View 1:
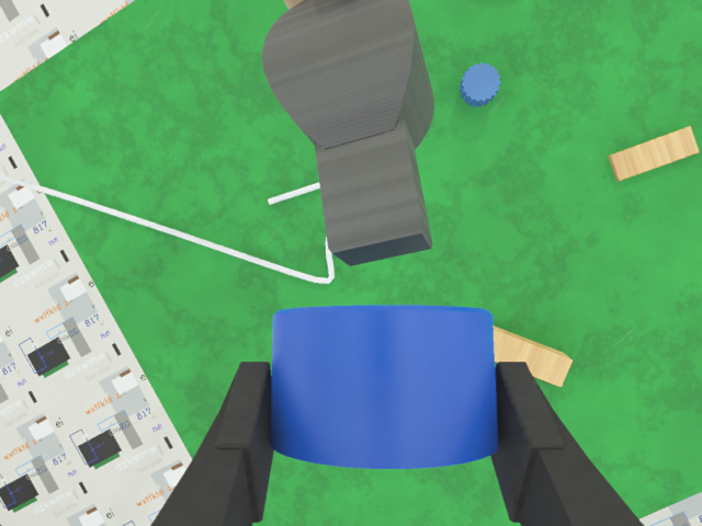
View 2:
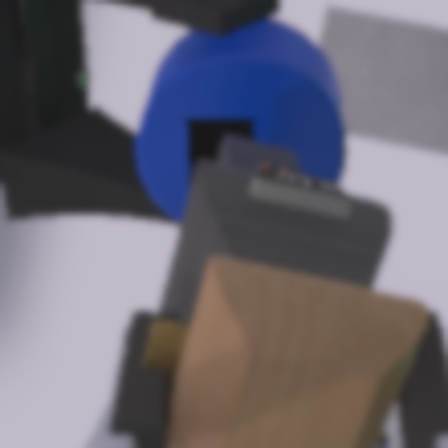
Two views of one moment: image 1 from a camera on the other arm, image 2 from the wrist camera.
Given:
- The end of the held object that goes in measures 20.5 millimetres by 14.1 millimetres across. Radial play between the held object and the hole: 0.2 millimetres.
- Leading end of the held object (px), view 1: [383, 251]
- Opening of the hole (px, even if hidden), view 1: [391, 310]
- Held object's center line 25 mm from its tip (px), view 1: [366, 149]
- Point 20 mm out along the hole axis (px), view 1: [389, 215]
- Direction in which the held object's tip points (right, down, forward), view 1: [0.14, 0.96, -0.26]
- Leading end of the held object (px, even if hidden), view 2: [245, 187]
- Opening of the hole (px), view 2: [221, 161]
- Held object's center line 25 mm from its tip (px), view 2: [256, 237]
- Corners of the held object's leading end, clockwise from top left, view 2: [226, 135], [290, 150], [264, 237], [201, 223]
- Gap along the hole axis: 13.4 mm
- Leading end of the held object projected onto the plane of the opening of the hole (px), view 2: [247, 157]
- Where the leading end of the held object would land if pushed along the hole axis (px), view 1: [383, 312]
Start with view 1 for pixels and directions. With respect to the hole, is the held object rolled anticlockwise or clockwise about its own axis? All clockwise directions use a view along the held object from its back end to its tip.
Clockwise
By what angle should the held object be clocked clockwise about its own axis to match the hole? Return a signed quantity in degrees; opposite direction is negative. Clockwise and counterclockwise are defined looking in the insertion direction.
-16.8
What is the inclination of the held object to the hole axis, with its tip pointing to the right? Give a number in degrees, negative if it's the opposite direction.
8.3
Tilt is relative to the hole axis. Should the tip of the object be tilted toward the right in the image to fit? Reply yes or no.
no
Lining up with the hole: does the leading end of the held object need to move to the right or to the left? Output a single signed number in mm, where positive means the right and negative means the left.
1.5
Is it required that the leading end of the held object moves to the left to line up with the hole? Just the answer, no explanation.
No
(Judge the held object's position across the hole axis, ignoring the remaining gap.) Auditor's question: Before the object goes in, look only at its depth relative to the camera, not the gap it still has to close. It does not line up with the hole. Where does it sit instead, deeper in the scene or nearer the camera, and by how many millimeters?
Deeper in the scene, 5.5 mm
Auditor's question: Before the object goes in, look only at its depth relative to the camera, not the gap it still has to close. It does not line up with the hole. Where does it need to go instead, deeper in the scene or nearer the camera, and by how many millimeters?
Nearer the camera, 5.5 mm
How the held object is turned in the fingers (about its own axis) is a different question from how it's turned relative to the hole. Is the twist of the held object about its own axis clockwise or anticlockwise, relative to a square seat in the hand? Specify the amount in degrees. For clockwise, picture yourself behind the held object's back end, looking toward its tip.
16.3° clockwise
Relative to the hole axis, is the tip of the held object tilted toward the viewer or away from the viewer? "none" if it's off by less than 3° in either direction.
Toward
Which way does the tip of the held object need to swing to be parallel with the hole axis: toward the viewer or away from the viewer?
Away
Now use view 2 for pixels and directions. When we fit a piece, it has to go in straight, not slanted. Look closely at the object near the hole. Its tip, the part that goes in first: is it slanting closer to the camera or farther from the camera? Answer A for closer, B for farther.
B
